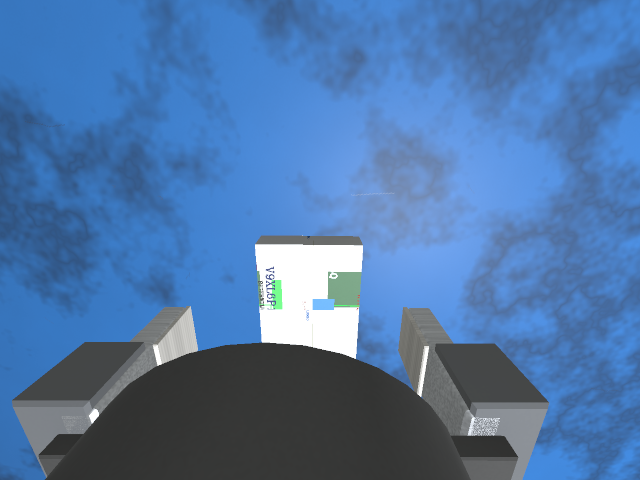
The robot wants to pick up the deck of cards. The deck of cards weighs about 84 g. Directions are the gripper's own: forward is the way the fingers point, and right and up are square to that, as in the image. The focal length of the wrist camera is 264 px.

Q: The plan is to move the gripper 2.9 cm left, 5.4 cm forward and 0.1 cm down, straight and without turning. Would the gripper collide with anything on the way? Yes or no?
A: Yes
